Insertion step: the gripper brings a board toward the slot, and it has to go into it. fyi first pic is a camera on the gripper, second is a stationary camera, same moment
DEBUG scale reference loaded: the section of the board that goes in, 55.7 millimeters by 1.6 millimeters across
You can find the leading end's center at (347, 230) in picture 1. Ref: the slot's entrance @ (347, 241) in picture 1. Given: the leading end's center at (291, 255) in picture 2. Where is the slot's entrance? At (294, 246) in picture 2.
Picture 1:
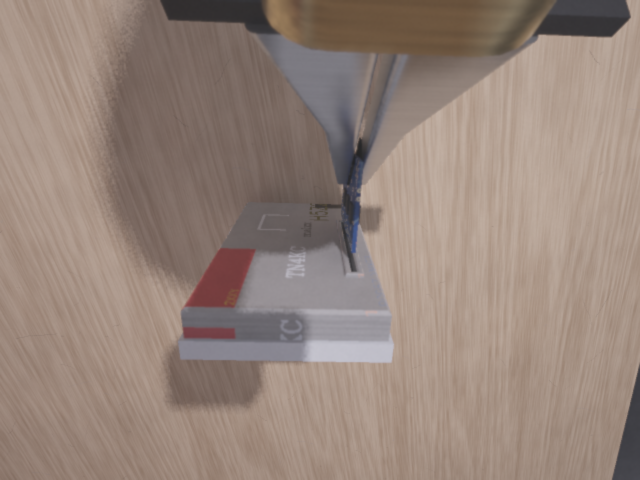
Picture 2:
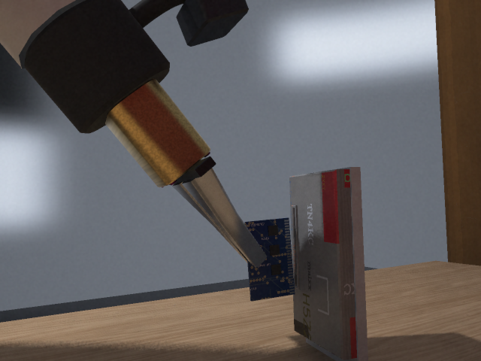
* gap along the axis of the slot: 2.7 mm
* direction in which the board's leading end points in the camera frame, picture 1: [-0.05, 0.94, 0.33]
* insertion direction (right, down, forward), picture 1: [-0.03, 0.93, 0.38]
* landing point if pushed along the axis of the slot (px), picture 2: (294, 255)
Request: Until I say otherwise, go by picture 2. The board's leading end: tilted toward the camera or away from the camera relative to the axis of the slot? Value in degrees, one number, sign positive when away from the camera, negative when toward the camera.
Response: -1
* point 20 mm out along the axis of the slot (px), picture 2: (269, 248)
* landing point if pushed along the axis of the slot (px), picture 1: (346, 236)
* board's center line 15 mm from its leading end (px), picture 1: (349, 198)
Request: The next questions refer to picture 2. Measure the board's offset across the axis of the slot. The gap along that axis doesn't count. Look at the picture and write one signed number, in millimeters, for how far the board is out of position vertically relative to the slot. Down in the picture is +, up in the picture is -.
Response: +6.2 mm
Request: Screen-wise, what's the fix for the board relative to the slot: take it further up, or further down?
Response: Take it further up on the screen.
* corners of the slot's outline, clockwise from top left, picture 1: (340, 220), (345, 220), (357, 270), (351, 270)
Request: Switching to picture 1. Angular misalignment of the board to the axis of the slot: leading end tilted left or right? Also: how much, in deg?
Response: left, 1°
